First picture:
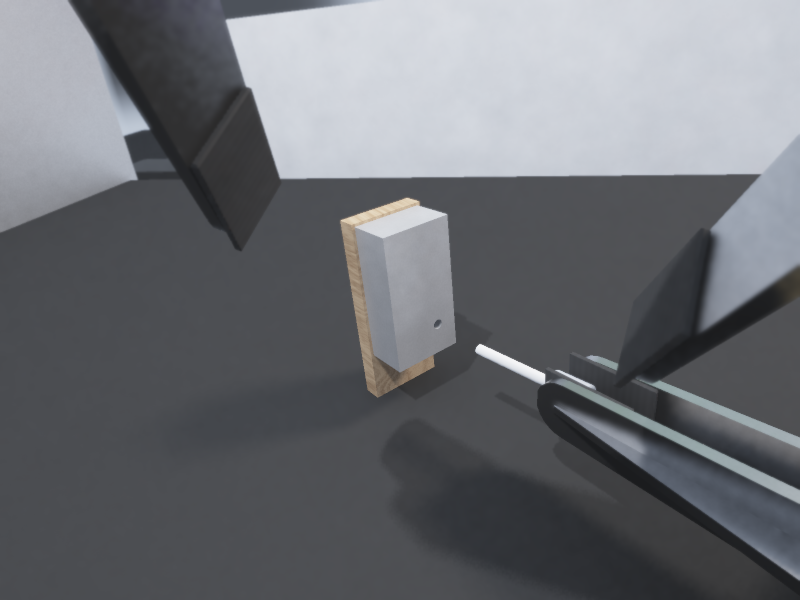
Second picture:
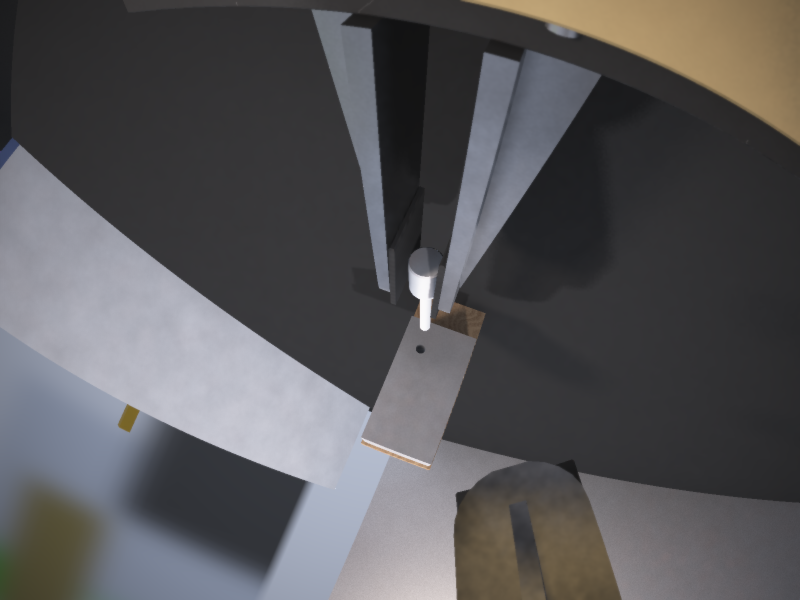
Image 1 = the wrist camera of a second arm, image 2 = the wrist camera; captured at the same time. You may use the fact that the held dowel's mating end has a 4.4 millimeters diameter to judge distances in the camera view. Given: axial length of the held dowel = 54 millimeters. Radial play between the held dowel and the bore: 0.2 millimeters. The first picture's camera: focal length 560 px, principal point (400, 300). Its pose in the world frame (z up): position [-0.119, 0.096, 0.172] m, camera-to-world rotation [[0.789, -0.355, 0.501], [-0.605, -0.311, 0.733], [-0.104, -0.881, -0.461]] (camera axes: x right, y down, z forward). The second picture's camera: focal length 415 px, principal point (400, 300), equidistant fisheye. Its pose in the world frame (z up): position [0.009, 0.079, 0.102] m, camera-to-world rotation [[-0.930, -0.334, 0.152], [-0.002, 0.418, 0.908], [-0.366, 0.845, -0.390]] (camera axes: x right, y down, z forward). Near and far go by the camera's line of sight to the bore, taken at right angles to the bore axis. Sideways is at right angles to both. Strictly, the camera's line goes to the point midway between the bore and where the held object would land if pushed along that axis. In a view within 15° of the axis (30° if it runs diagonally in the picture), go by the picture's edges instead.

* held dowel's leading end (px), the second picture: (425, 325)
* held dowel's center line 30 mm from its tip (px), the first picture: (535, 376)
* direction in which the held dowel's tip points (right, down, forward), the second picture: [0.05, 0.43, 0.90]
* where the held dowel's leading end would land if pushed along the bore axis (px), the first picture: (438, 327)
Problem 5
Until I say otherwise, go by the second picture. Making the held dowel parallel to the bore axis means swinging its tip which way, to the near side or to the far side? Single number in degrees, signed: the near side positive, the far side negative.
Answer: -0.5
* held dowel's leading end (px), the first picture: (479, 349)
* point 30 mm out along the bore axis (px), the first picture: (483, 348)
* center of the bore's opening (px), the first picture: (437, 324)
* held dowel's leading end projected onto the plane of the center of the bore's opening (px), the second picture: (421, 345)
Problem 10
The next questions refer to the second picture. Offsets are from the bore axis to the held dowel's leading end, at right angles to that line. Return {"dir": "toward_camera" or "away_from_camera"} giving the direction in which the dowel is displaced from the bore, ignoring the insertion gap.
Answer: {"dir": "away_from_camera"}
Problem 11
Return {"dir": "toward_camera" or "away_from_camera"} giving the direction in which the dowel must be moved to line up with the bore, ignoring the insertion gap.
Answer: {"dir": "toward_camera"}
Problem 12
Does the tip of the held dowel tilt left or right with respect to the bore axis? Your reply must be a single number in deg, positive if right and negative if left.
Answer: 2.9
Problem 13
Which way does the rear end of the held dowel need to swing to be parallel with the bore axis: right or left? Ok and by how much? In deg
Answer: right, 2.9 degrees
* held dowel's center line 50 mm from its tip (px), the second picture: (426, 267)
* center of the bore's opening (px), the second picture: (420, 348)
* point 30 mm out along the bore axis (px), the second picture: (424, 327)
